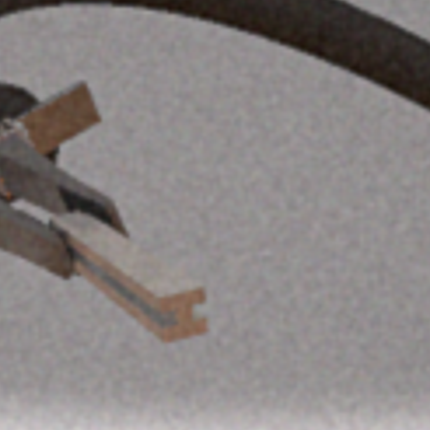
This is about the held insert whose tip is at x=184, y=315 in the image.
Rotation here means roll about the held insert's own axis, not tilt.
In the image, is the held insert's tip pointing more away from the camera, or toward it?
toward
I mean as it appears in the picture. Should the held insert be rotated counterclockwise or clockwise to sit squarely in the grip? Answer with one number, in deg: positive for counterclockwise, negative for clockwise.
18
